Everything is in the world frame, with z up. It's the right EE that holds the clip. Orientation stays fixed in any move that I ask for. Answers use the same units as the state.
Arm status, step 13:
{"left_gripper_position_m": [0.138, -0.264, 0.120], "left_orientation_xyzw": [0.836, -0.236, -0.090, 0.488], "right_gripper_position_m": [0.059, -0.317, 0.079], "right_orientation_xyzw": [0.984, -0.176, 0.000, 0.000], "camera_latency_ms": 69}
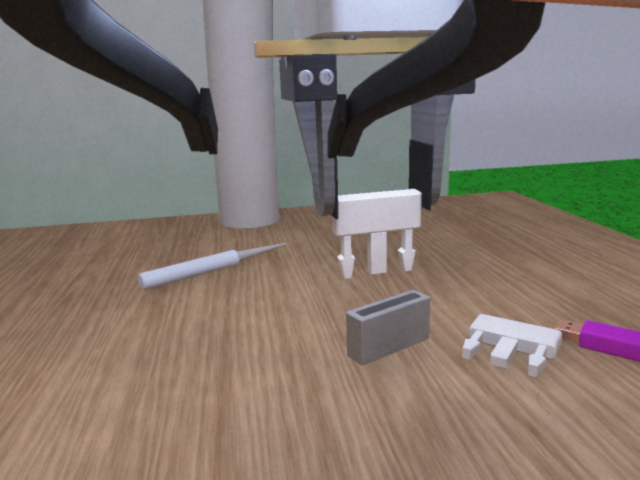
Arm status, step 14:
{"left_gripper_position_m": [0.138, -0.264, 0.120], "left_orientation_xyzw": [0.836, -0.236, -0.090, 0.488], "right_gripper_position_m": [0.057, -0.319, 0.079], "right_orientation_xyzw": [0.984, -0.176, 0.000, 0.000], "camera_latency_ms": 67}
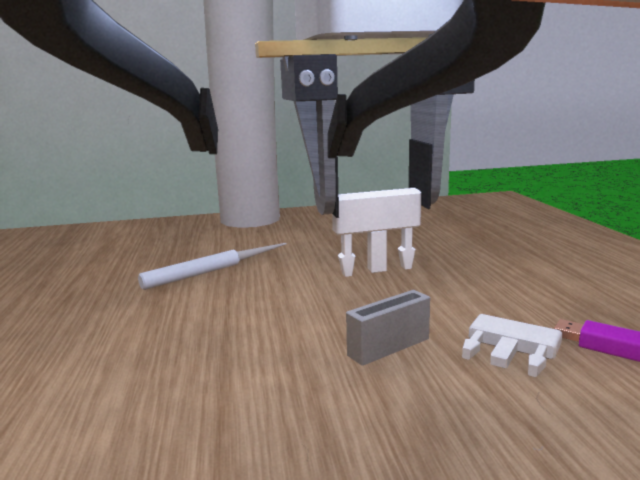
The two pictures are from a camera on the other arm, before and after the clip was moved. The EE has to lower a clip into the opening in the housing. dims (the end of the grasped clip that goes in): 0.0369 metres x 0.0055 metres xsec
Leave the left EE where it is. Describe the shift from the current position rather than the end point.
[0.000, 0.000, 0.000]
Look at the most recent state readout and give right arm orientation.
[0.984, -0.176, 0.000, 0.000]
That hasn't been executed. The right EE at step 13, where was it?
[0.059, -0.317, 0.079]
